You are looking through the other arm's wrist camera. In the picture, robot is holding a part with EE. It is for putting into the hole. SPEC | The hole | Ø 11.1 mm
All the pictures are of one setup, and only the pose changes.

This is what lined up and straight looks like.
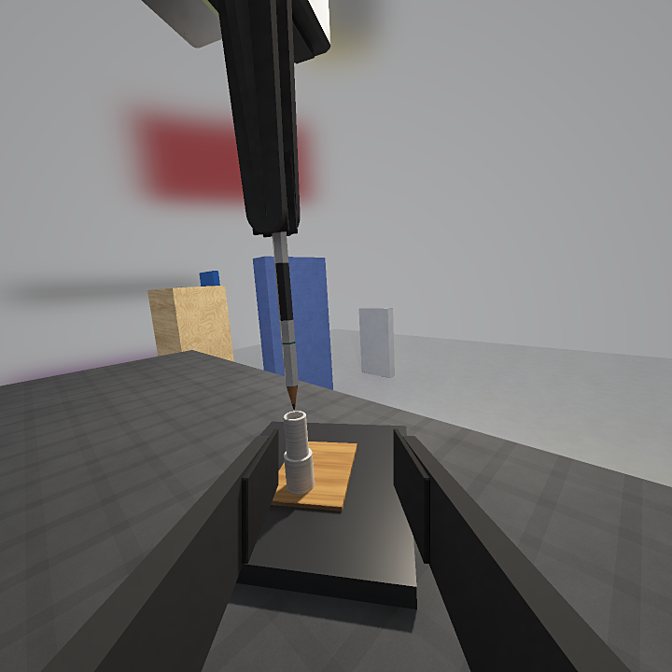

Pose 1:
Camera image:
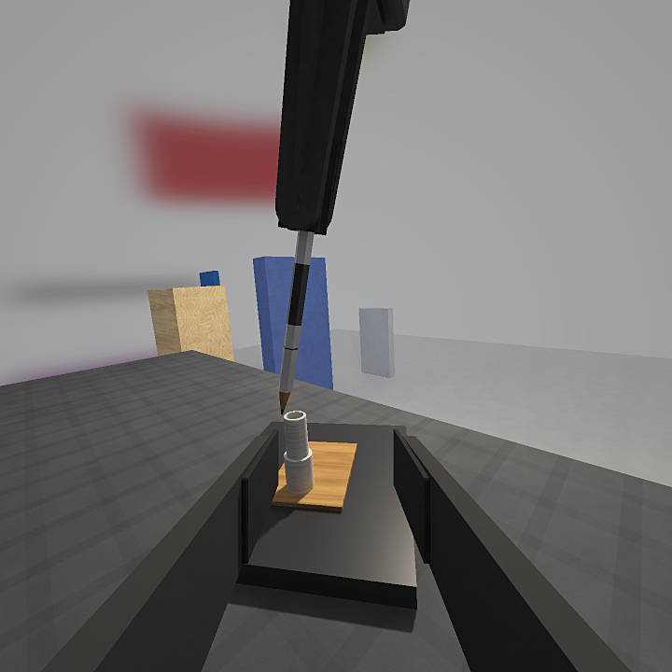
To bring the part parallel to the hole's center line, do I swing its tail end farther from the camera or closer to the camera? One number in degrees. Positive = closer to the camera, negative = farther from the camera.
-7

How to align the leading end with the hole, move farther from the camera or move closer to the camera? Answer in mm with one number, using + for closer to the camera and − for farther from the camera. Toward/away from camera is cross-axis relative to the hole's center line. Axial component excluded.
-7
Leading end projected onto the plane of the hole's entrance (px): [282, 421]
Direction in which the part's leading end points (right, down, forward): [-0.16, 0.96, 0.25]
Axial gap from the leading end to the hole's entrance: 4 mm

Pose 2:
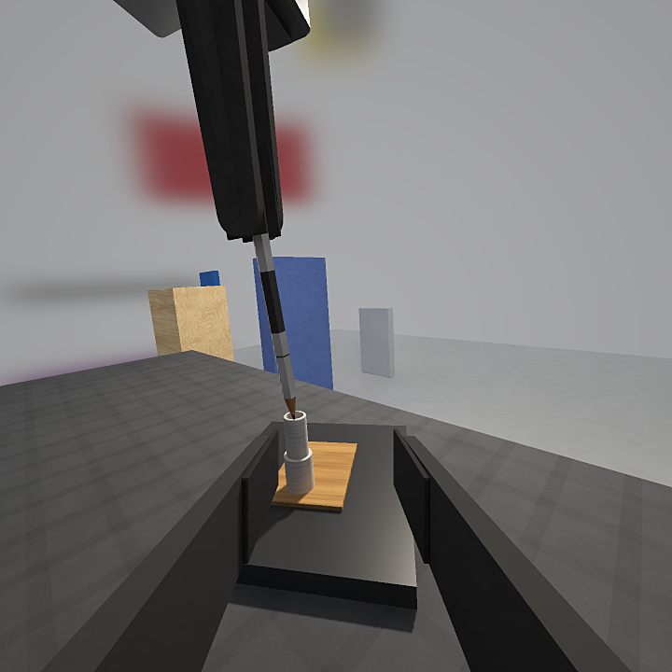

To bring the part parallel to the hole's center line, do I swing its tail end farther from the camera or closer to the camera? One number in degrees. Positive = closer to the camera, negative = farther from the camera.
-8

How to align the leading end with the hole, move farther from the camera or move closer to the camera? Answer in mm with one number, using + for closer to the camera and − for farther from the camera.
-7
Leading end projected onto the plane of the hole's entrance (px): [294, 419]
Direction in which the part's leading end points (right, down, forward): [0.12, 0.94, 0.31]
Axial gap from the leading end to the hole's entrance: 0 mm

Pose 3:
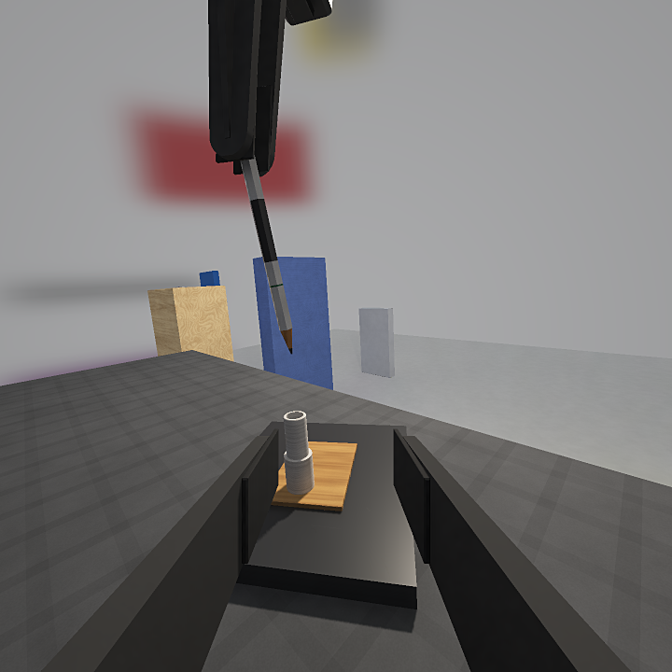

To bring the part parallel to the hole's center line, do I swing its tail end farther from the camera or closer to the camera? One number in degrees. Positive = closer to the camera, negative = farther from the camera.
-4

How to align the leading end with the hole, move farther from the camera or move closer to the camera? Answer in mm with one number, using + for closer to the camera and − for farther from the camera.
+4
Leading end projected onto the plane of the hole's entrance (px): [296, 412]
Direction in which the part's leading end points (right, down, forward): [0.18, 0.95, 0.25]
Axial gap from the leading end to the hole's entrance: 39 mm

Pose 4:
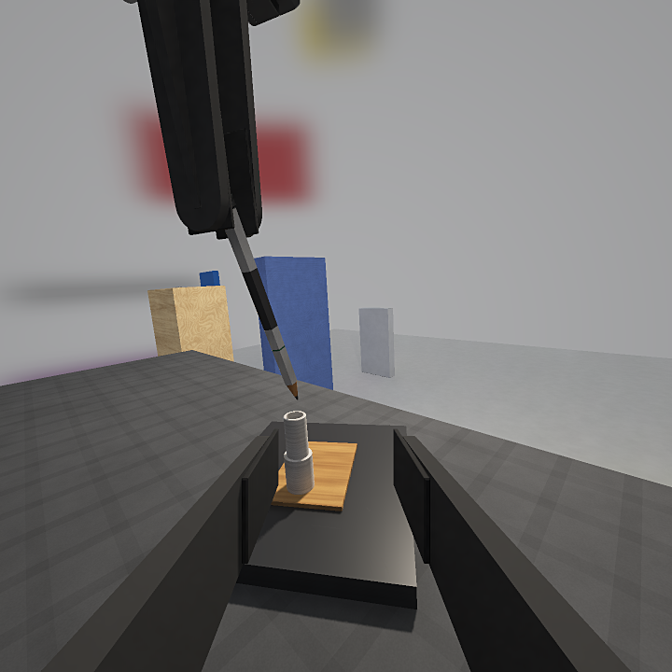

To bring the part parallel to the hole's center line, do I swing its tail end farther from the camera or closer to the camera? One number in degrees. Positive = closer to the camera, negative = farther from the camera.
-23

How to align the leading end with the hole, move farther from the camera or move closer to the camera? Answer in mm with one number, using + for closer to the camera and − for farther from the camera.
+4
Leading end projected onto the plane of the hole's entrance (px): [298, 412]
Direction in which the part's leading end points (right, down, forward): [0.19, 0.81, 0.55]
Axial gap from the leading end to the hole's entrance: 9 mm

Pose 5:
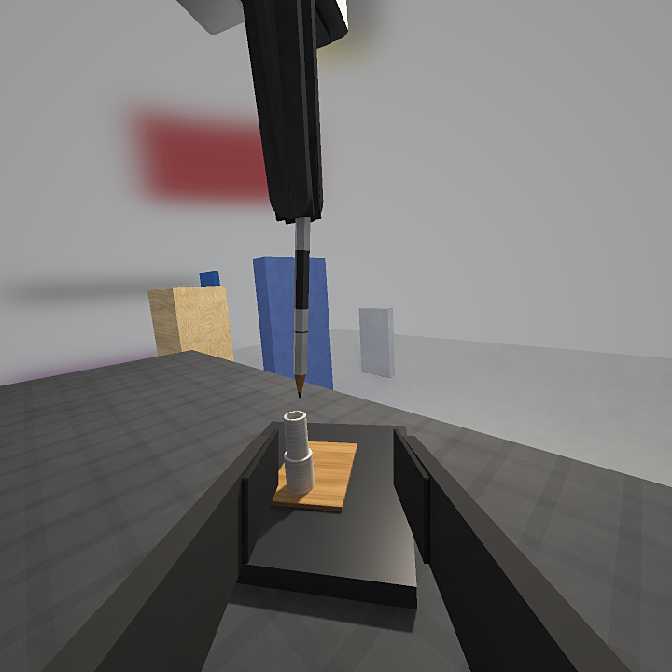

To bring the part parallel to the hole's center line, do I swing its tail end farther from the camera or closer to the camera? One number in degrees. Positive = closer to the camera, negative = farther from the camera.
-4

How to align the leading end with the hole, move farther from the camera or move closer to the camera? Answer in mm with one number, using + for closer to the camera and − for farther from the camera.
+2
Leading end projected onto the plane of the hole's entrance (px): [300, 413]
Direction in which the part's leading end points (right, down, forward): [-0.04, 0.98, 0.22]
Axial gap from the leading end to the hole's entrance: 11 mm

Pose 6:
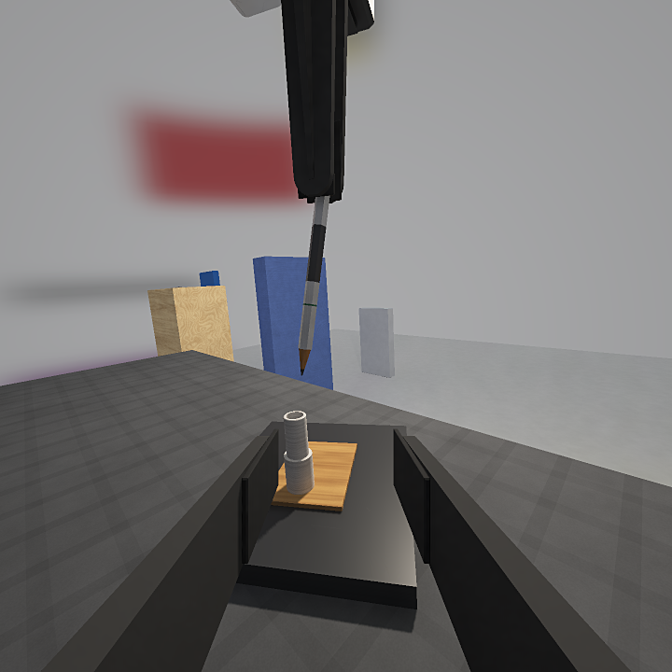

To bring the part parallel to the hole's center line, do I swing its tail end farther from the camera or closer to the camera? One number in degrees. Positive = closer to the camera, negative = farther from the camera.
+5

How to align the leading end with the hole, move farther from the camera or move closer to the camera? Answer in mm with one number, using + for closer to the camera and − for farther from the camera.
-3
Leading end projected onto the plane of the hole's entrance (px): [305, 416]
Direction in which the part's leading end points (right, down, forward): [-0.12, 0.99, 0.05]
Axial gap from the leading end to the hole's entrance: 27 mm

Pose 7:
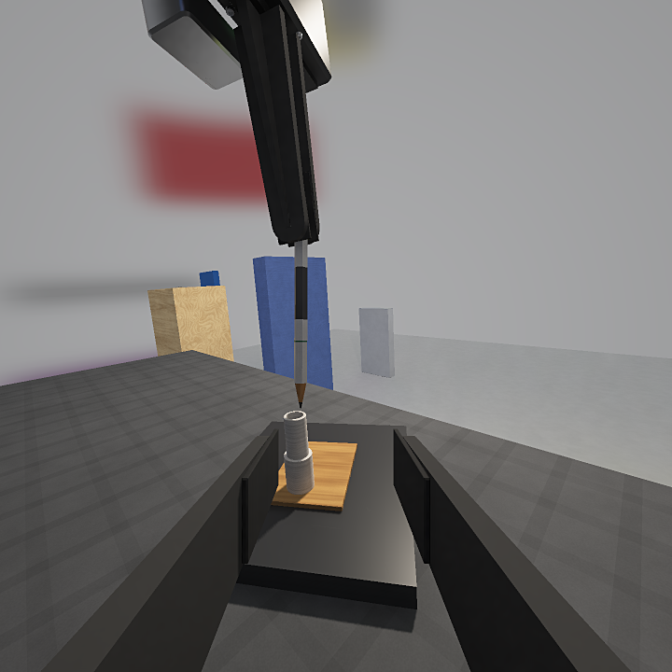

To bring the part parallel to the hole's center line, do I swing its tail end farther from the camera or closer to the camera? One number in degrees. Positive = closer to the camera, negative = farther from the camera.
+9

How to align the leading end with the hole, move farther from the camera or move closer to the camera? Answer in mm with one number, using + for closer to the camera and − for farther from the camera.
+3
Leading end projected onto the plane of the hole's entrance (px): [300, 412]
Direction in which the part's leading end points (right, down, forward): [0.00, 1.00, 0.00]
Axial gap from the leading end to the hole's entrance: 3 mm
